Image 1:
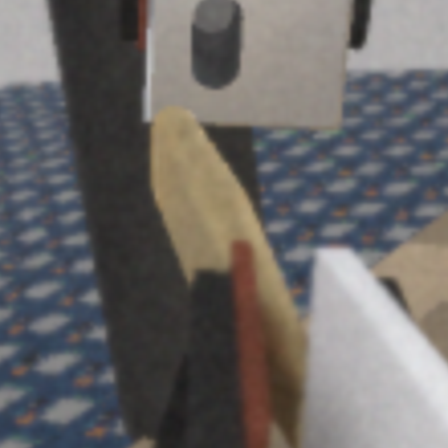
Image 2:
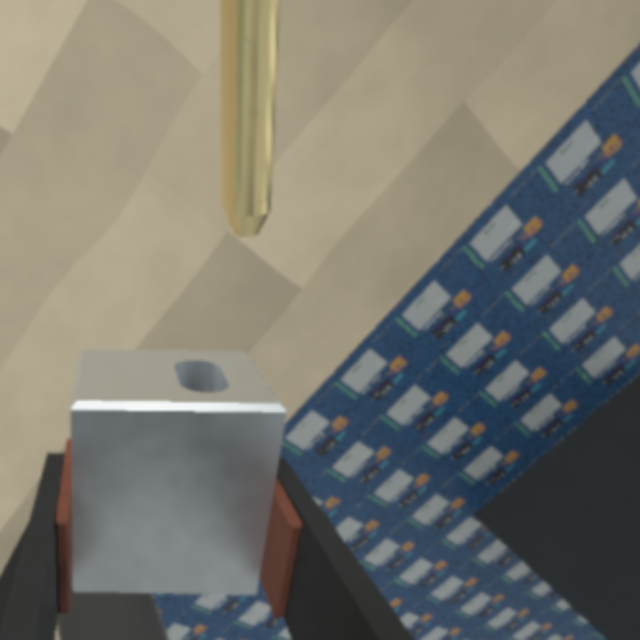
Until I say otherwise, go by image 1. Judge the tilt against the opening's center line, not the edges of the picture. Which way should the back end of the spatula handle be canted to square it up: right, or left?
It should be canted left.
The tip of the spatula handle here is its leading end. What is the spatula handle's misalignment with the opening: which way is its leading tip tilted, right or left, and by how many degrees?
Left, 7.6 degrees
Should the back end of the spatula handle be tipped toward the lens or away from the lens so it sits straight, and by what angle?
Away from the lens, 7.6°
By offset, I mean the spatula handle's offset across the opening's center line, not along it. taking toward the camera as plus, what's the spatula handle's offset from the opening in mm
-10 mm
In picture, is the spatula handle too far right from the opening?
No
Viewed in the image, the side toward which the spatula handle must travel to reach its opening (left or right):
Right
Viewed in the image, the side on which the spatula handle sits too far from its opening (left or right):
Left
